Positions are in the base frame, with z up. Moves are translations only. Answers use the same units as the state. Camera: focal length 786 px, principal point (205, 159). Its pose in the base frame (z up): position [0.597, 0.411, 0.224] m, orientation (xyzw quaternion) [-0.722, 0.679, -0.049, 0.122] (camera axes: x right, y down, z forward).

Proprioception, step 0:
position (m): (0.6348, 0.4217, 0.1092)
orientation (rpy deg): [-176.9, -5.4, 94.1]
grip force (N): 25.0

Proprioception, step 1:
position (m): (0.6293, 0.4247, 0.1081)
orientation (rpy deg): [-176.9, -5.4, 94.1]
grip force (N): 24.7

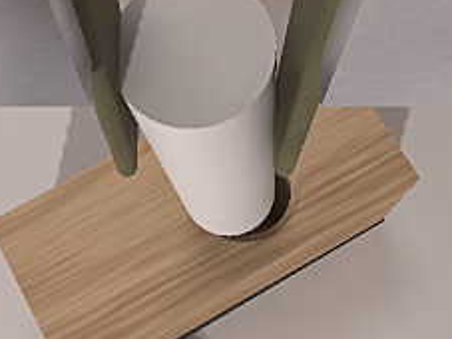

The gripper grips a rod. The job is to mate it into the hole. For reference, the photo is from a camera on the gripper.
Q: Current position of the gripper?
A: (0.6293, 0.4247, 0.1081)
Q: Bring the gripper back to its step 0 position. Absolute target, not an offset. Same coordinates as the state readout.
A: (0.6348, 0.4217, 0.1092)
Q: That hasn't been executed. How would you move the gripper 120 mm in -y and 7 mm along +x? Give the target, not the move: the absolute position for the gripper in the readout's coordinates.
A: (0.6363, 0.3047, 0.1081)
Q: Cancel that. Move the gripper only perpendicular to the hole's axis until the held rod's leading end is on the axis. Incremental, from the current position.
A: (0.0032, -0.0036, -0.0004)
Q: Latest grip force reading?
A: 24.7 N
